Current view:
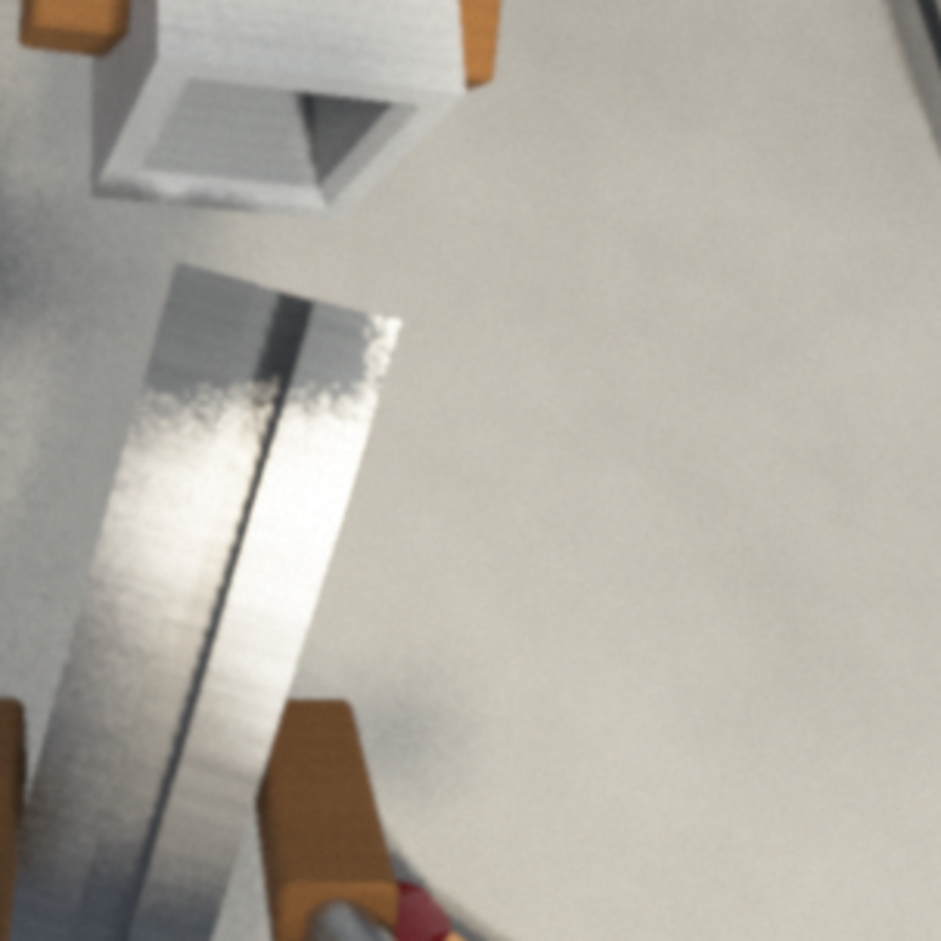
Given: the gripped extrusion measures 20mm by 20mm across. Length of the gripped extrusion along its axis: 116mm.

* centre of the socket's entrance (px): (261, 149)
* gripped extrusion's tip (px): (282, 292)
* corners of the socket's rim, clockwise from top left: (193, 87), (400, 111), (318, 201), (139, 183)
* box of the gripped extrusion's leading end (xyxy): [176, 261, 399, 322]
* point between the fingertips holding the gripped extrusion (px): (139, 739)
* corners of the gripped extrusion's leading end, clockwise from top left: (176, 261), (399, 322), (374, 319), (186, 268)
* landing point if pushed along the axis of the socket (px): (277, 136)

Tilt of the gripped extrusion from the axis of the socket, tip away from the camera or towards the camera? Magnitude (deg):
towards, 20°

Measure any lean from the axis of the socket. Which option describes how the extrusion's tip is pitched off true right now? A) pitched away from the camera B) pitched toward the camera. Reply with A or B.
B

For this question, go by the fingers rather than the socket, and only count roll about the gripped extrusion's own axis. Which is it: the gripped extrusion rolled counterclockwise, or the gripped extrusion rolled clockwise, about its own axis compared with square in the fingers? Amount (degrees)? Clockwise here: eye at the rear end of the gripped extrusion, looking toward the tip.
counterclockwise, 5°

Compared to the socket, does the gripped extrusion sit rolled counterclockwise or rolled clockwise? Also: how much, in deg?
counterclockwise, 16°

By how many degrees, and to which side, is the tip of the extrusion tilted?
18° to the right

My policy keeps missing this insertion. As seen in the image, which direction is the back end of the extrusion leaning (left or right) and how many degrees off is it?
Left, 18 degrees

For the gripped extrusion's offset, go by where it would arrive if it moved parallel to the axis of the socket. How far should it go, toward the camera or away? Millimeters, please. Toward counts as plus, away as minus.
-2.7 mm

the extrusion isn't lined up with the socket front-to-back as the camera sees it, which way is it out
forward, toward the camera
